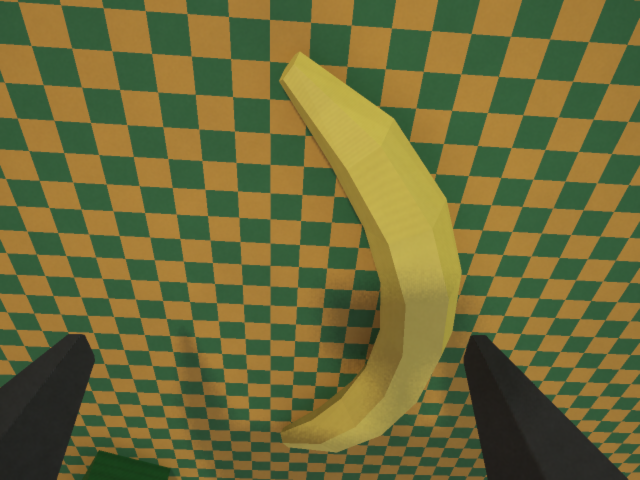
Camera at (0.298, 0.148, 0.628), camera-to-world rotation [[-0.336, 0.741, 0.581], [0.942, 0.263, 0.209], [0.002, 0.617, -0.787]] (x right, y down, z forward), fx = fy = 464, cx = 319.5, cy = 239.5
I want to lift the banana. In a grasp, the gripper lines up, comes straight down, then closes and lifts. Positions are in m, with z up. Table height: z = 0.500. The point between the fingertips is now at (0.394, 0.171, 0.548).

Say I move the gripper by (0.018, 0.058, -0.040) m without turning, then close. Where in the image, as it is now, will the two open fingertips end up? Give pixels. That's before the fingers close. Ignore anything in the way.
(288, 324) and (549, 325)

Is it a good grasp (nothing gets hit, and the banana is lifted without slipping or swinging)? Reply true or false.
true
